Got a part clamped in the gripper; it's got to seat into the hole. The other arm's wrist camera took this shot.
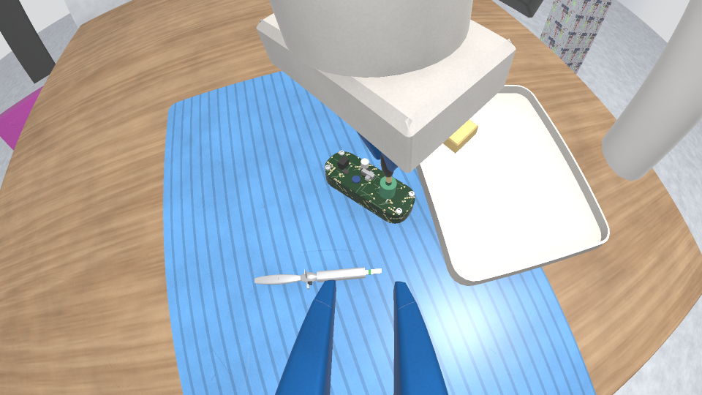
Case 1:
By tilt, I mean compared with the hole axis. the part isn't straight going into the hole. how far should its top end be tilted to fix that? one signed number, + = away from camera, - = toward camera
+12°
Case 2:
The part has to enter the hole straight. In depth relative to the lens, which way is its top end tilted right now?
Toward the lens
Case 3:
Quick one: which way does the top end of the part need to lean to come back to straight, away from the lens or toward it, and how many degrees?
Away from the lens, 12°
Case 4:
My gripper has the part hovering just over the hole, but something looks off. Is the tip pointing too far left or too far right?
Too far right.
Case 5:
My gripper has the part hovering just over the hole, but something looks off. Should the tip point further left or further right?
Further left.
